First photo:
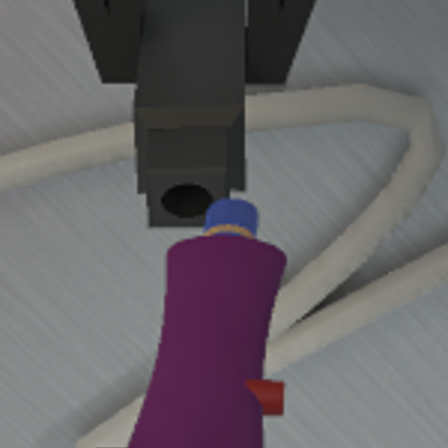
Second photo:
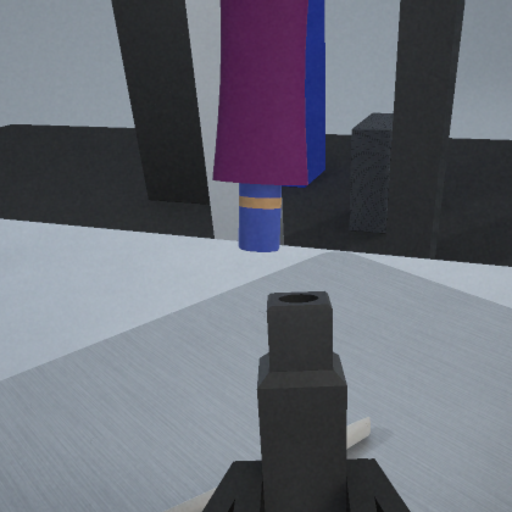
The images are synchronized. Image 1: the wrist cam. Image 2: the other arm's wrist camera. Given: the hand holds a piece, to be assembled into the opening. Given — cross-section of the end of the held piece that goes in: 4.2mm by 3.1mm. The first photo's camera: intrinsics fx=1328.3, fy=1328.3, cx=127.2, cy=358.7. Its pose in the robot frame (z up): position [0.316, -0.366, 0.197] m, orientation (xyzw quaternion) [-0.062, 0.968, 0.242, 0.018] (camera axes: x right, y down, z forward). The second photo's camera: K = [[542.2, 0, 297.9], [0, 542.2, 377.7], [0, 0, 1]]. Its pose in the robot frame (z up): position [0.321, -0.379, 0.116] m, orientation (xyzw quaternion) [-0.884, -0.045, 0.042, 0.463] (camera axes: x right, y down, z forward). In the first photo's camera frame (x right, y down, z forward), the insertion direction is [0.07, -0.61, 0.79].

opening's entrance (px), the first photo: [187, 201]
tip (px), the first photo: [233, 213]
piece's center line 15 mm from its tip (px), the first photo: [216, 321]
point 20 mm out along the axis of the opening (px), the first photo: [179, 339]
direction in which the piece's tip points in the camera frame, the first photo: [0.14, -0.61, 0.78]
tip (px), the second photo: [259, 249]
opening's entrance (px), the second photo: [298, 298]
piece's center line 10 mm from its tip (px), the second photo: [261, 143]
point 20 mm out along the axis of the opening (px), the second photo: [292, 97]
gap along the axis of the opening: 6.1 mm
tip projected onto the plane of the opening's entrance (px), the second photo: [262, 305]
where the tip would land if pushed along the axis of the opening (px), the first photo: [233, 176]
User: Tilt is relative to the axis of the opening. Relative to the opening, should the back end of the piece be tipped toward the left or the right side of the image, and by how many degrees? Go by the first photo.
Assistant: Toward the right side, 5 degrees
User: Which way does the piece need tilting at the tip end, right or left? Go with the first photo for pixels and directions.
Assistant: Left
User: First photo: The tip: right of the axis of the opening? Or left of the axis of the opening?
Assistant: right
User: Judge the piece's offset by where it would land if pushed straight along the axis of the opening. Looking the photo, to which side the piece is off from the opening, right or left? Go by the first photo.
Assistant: Right
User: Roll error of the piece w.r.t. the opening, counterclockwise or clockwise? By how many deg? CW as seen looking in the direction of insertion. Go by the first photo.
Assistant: 1 degree clockwise
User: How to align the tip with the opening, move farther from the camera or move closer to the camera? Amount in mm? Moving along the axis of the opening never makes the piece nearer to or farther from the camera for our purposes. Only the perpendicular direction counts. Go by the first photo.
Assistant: 2.6 mm farther
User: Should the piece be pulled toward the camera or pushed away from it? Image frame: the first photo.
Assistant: pushed
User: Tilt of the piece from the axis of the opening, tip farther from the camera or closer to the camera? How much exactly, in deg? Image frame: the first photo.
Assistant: 0 degrees
